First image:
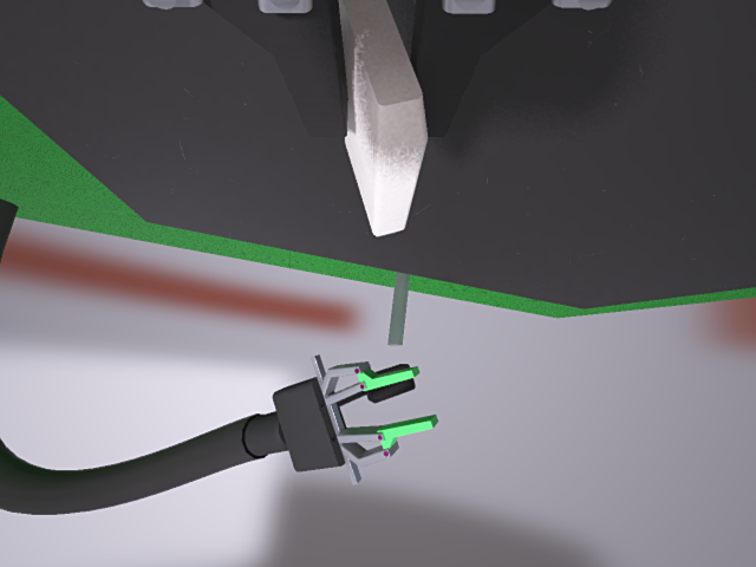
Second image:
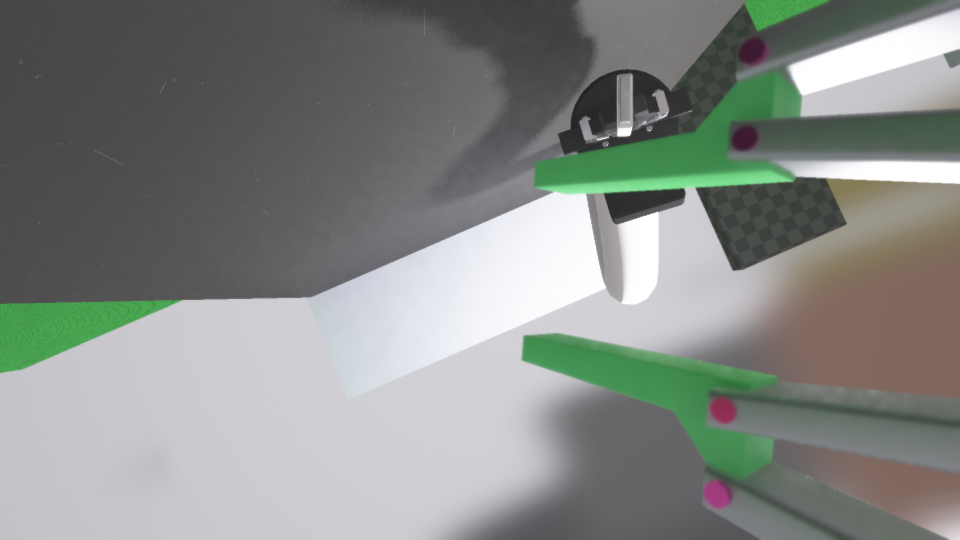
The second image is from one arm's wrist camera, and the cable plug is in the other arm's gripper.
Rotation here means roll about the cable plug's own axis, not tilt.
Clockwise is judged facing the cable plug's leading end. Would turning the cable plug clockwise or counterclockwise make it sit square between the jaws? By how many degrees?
16° counterclockwise

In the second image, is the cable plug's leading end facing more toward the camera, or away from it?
Toward

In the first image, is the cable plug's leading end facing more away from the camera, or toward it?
Away

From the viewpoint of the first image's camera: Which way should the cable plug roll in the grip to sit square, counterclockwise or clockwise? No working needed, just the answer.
Clockwise
